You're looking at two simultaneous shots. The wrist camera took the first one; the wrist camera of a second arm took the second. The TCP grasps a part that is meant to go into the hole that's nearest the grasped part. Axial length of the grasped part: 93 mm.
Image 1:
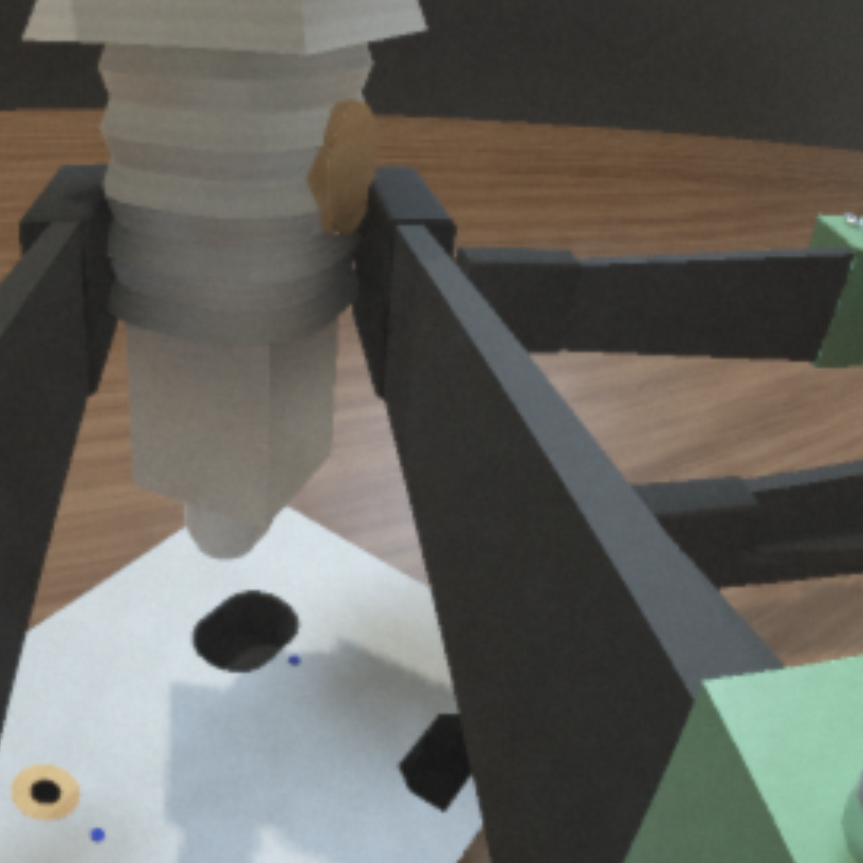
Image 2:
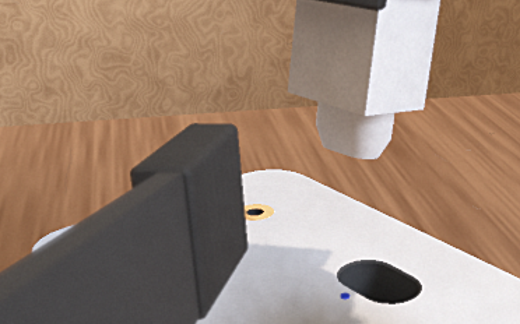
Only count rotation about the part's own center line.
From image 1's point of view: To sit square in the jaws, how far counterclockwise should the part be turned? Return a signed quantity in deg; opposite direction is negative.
28
